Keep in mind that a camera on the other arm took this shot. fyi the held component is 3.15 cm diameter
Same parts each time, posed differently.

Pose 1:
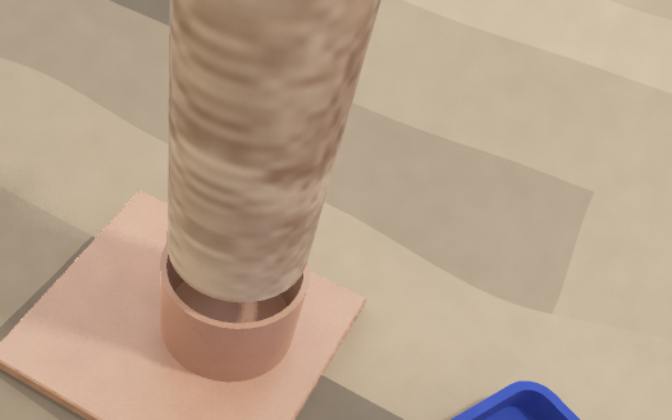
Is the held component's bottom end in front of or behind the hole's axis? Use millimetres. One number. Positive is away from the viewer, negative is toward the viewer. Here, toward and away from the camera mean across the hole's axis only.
0.0

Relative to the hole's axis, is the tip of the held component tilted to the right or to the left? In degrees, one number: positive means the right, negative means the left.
0

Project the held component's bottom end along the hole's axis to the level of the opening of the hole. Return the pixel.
(235, 266)

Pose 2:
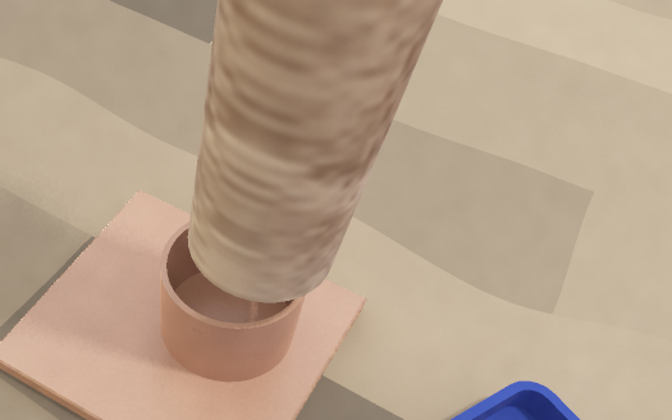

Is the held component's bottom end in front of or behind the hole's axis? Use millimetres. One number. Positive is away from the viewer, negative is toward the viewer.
-2.5

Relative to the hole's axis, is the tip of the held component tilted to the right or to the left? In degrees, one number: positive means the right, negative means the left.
-3

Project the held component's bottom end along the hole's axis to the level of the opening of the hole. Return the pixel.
(254, 278)

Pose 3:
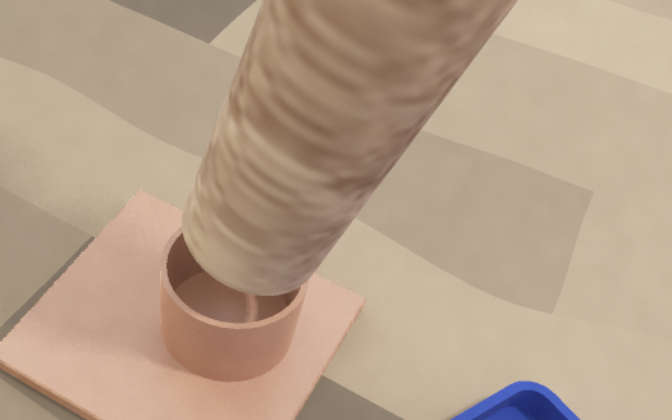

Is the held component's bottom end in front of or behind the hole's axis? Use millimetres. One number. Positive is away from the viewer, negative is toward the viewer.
-0.5

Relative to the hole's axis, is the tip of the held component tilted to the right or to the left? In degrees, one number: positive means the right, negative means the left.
-13

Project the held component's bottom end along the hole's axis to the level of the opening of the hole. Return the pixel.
(246, 270)

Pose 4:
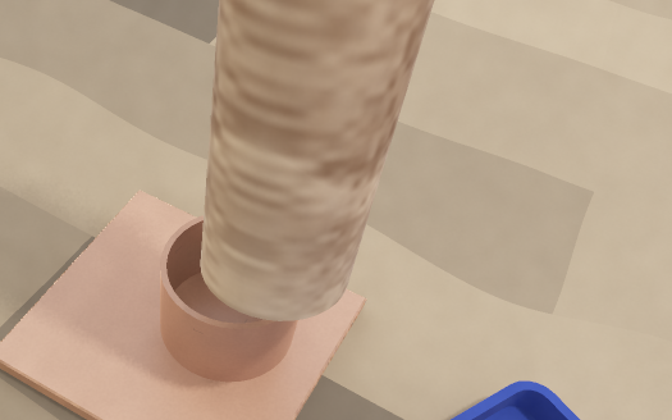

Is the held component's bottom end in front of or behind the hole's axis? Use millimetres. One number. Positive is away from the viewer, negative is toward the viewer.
-7.0

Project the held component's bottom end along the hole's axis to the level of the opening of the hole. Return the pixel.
(267, 296)

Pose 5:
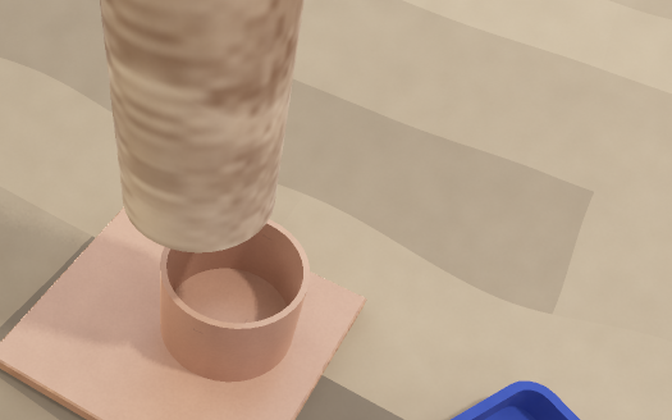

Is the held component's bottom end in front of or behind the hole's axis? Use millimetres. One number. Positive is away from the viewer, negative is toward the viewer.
+1.0

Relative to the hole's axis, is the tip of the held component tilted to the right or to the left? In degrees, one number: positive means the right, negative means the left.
+2

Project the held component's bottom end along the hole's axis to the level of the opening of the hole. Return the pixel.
(194, 259)

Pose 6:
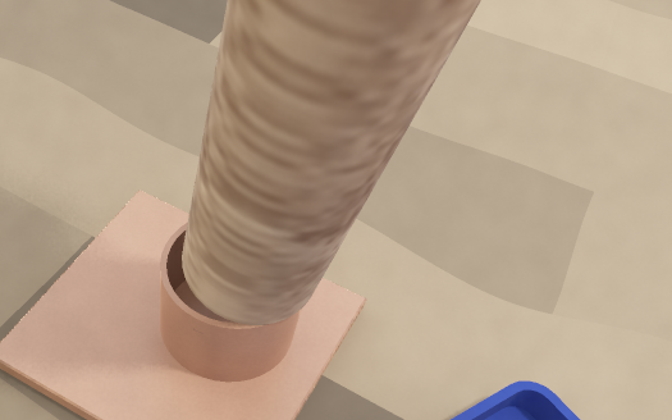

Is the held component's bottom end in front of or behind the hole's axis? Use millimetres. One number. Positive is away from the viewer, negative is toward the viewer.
-0.5

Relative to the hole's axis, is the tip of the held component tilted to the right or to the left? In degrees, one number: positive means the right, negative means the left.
-5

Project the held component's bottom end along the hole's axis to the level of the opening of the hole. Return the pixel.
(249, 270)

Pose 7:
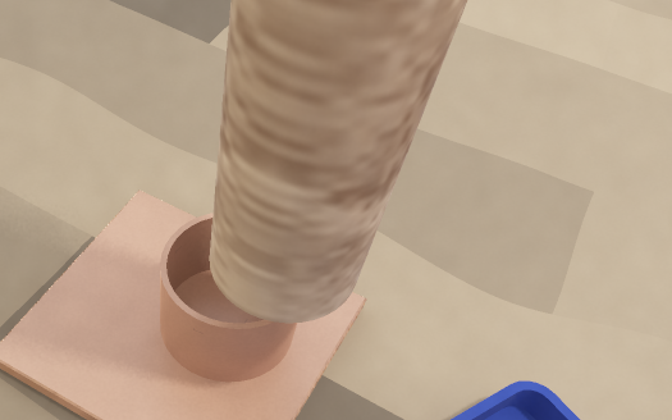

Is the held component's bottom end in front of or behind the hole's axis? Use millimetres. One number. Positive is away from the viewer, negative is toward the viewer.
-5.9

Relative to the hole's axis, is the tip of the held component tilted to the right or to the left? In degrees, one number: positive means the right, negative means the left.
0

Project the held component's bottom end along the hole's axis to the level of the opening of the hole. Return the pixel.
(275, 294)

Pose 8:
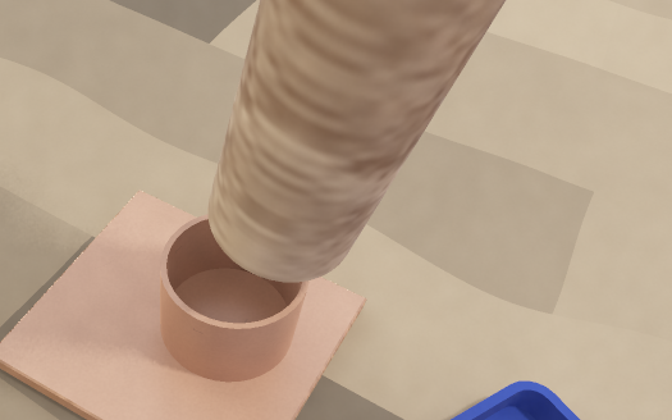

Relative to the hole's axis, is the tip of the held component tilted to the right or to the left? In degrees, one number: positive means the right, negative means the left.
-7

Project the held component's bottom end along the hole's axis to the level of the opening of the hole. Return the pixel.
(270, 268)
